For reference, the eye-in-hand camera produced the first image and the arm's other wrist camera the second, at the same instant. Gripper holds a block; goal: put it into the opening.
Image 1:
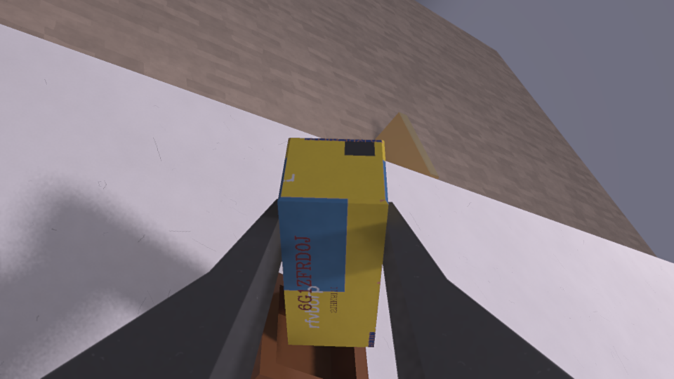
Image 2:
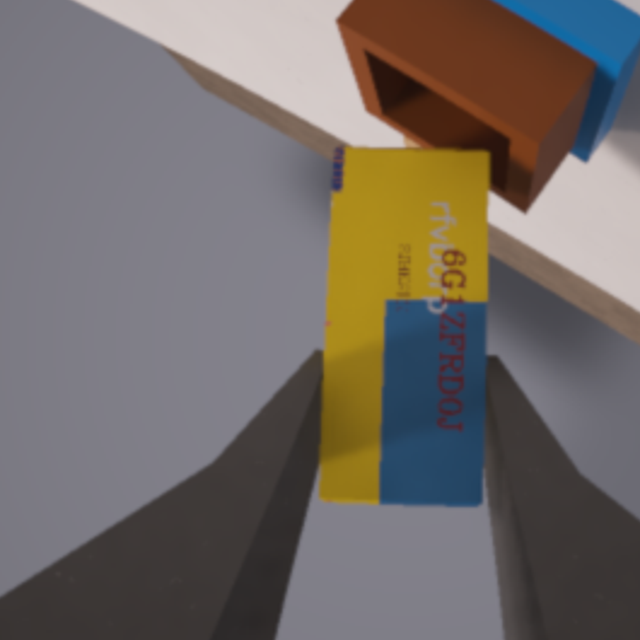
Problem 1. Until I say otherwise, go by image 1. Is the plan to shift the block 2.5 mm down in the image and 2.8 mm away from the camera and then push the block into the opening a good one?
No. That move goes the wrong way. Swing the block's tail end 26.0° down in the image and 22.4° away from the camera, pivoting on its leading end. Roll it 4.1° counterclockwise, as seen from its tail end. Move the block 2.5 mm down in the image and 2.8 mm towards the camera. Then push it straight in.
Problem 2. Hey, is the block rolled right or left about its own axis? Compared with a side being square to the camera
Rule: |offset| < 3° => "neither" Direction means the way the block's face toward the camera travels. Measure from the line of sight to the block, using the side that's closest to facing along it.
neither
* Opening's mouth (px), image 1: [317, 335]
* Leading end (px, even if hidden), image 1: [332, 312]
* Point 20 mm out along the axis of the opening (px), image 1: [348, 307]
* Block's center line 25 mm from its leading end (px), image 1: [333, 267]
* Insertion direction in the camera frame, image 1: [-0.57, 0.64, 0.51]
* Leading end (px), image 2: [412, 170]
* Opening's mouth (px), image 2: [439, 124]
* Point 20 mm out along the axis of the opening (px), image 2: [383, 199]
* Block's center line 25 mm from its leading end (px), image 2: [408, 286]
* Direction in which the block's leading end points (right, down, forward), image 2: [0.03, -0.99, 0.13]
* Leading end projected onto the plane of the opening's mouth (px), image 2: [440, 131]
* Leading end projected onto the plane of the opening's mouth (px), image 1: [316, 327]
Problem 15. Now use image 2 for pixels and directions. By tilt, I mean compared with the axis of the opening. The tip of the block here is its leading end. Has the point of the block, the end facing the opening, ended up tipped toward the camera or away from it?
Away from it
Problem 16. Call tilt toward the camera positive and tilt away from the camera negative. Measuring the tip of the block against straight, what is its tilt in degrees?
-9.4°
